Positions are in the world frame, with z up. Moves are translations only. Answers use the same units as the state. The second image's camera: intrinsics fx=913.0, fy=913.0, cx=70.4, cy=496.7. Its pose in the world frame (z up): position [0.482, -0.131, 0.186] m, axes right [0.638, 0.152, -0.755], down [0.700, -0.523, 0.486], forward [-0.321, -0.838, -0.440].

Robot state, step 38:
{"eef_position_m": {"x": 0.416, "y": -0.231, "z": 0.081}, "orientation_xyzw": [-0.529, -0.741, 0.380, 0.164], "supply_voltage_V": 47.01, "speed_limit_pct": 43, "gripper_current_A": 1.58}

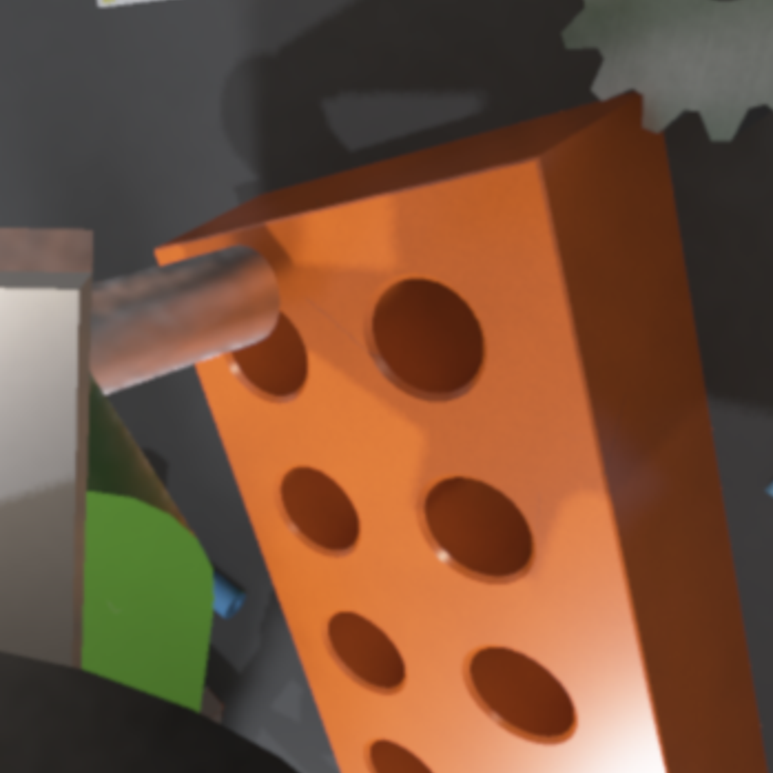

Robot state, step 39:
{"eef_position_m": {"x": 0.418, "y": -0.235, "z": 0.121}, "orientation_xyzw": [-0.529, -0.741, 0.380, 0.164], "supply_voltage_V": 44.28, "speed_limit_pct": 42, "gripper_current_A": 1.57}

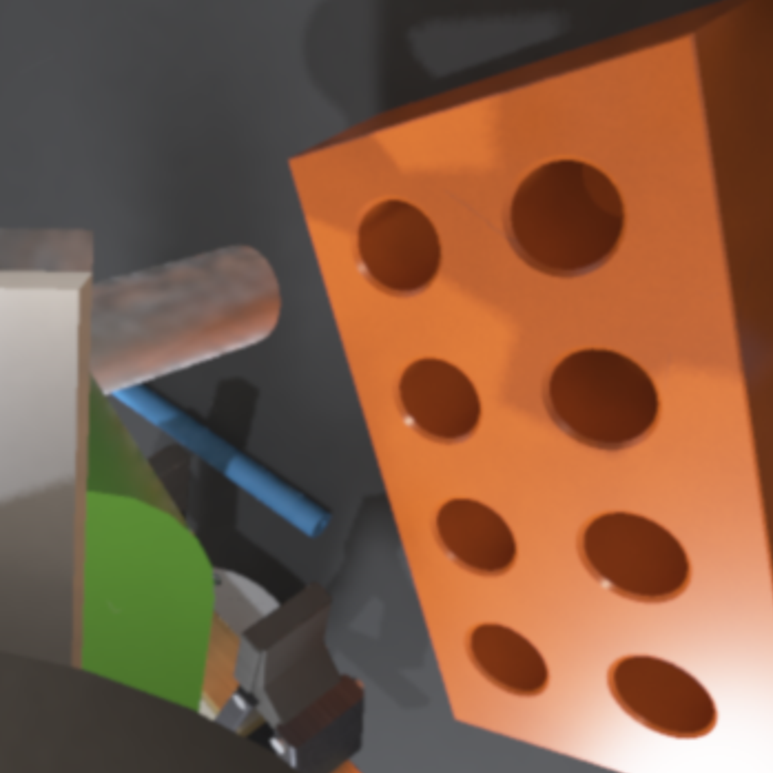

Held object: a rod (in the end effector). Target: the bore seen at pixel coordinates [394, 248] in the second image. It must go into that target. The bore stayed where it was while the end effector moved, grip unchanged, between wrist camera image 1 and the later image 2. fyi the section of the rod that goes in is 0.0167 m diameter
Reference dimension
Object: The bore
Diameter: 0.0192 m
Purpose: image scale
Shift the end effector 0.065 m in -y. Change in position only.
{"x": 0.000, "y": -0.065, "z": 0.000}
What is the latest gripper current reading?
1.57 A
